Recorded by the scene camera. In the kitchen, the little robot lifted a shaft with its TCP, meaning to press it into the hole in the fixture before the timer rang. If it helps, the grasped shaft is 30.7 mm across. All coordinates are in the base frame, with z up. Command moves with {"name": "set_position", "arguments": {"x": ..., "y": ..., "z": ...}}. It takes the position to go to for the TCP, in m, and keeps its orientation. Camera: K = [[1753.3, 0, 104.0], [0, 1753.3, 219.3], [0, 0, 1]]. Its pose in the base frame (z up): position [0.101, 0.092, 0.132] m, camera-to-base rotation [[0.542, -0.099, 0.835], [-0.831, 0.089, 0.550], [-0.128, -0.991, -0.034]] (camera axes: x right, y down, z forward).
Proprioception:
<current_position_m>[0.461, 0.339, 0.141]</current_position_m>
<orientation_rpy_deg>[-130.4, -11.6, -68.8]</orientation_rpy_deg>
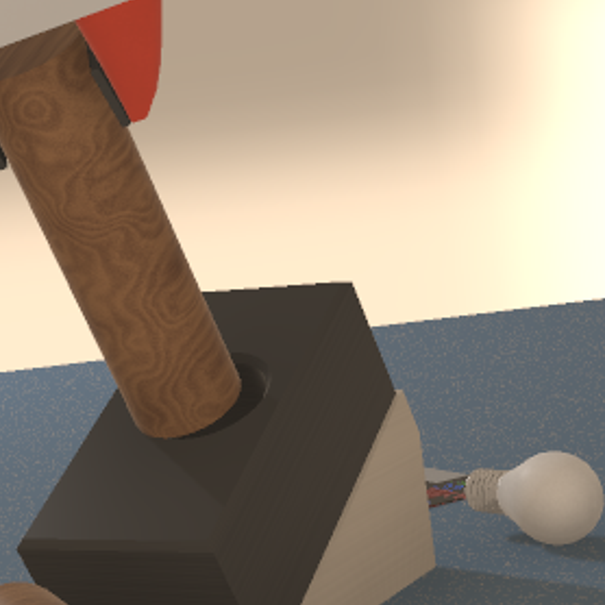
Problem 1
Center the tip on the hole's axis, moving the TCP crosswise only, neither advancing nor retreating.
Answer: {"name": "set_position", "arguments": {"x": 0.463, "y": 0.334, "z": 0.142}}

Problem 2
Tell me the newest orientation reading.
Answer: [-130.4, -11.6, -68.8]
